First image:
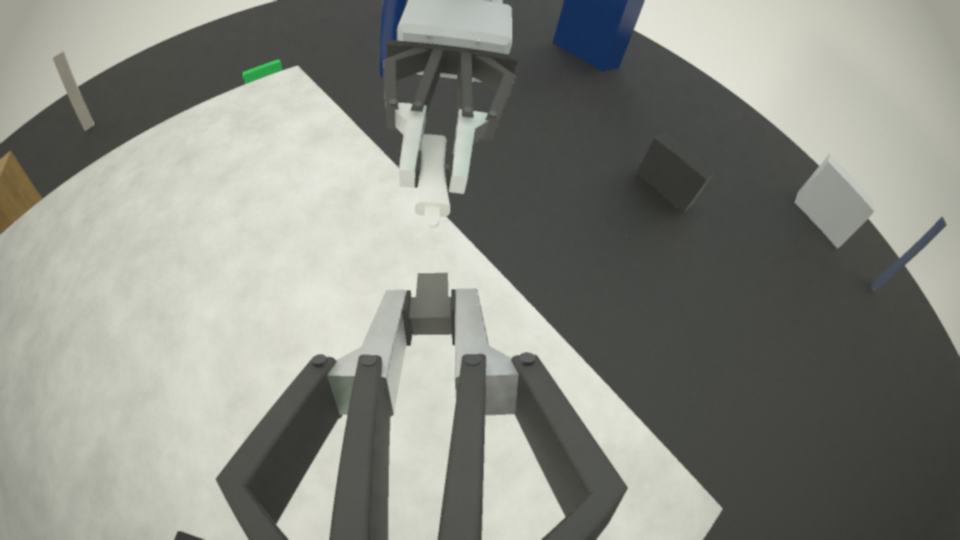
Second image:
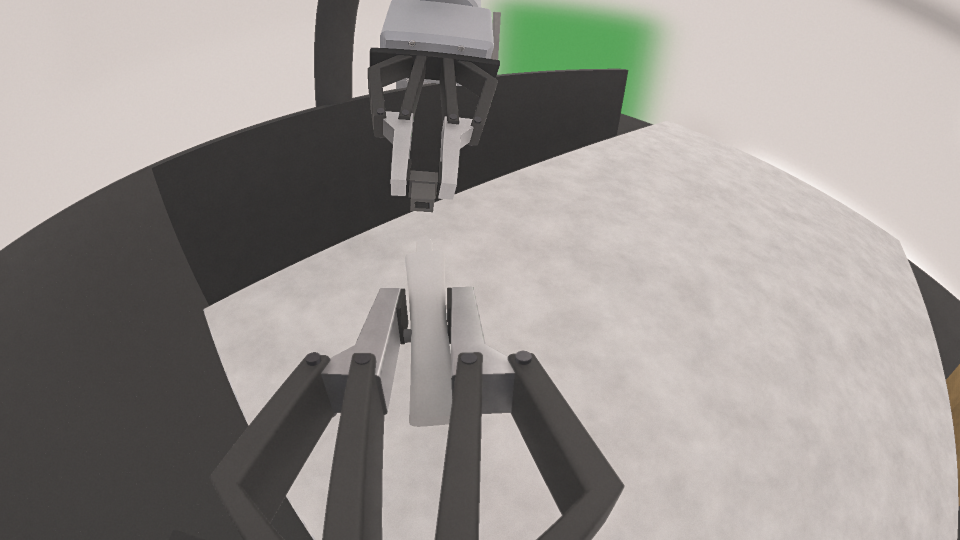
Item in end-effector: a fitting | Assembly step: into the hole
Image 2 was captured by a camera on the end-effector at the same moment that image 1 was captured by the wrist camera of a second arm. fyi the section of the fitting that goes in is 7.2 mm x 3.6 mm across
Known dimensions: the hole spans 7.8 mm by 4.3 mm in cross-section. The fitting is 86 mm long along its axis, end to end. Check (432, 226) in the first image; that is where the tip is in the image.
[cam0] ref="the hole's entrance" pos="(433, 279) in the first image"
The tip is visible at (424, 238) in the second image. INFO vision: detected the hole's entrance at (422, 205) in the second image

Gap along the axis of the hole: 29.2 mm

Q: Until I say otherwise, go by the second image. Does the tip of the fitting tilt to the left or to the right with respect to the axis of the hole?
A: Left

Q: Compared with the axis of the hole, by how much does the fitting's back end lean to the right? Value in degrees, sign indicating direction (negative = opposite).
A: 3

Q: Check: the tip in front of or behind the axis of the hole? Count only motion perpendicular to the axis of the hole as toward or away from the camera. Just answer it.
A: In front
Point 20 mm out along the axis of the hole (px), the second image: (421, 230)
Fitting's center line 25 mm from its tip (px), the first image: (432, 195)
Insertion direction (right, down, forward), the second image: [-0.09, -0.74, 0.67]
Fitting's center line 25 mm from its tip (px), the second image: (426, 279)
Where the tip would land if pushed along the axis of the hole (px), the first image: (429, 272)

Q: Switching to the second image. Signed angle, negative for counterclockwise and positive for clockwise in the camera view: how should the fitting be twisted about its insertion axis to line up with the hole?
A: 9°

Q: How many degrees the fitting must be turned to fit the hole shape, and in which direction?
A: 9° clockwise
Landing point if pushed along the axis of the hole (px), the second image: (425, 199)
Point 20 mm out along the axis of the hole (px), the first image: (435, 246)
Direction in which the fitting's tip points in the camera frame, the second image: [-0.13, -0.74, 0.66]

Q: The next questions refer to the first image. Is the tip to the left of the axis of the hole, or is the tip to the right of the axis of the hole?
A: Left
